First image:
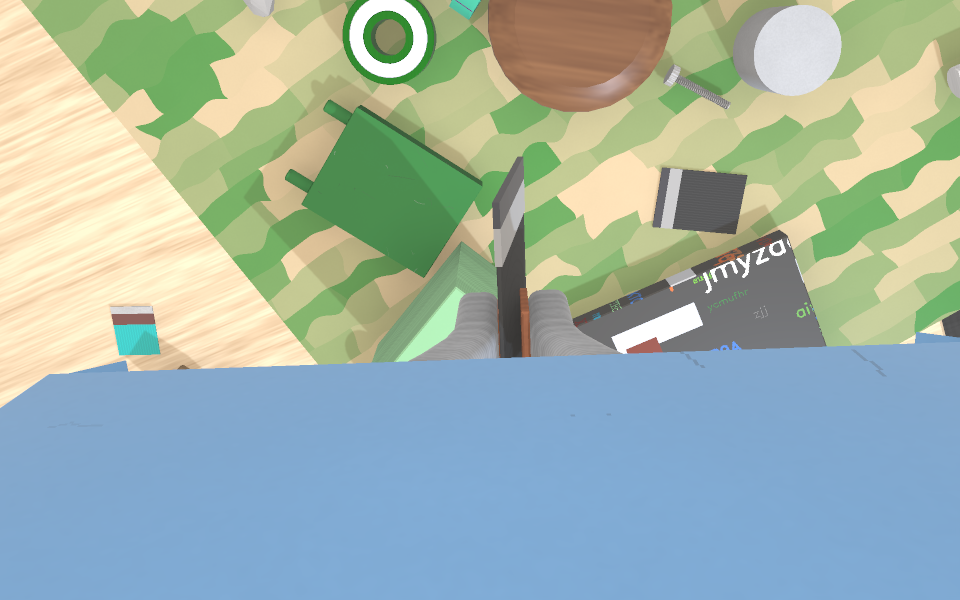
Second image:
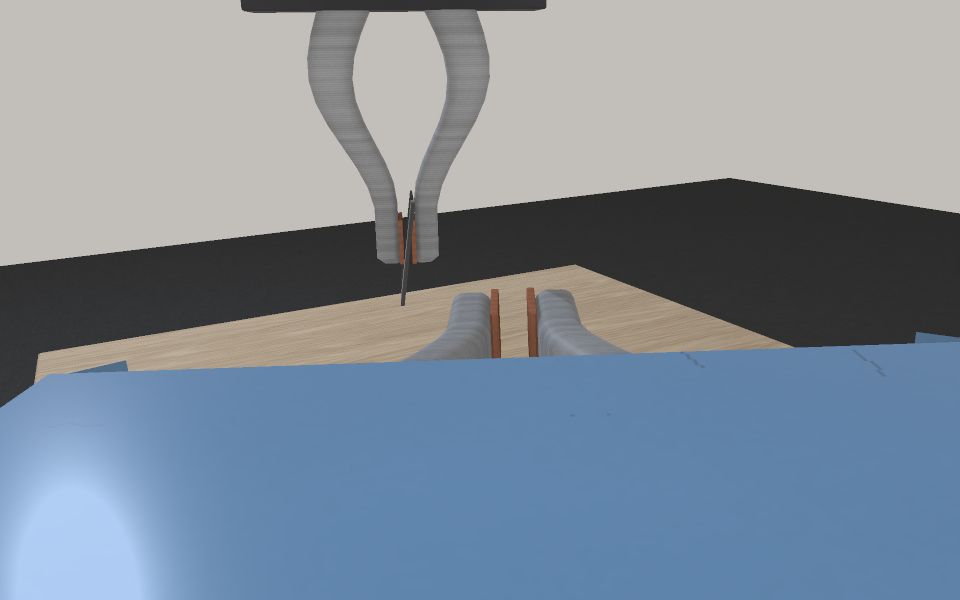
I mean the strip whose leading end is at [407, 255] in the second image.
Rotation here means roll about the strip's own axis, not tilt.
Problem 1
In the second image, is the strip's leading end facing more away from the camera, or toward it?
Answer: toward

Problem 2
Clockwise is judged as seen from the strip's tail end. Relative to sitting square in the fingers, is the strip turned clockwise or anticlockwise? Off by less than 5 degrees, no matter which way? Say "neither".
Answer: anticlockwise

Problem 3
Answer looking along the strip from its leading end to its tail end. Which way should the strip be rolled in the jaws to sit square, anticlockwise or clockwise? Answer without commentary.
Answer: anticlockwise
